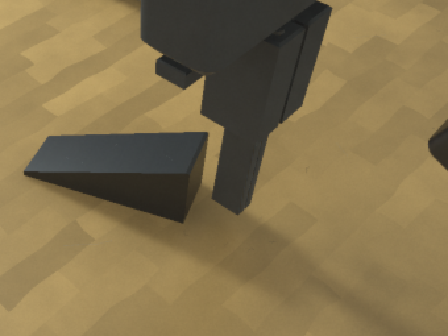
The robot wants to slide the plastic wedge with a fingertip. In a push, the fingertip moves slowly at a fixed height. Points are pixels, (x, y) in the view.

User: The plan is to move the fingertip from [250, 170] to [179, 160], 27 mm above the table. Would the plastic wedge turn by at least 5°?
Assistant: No.
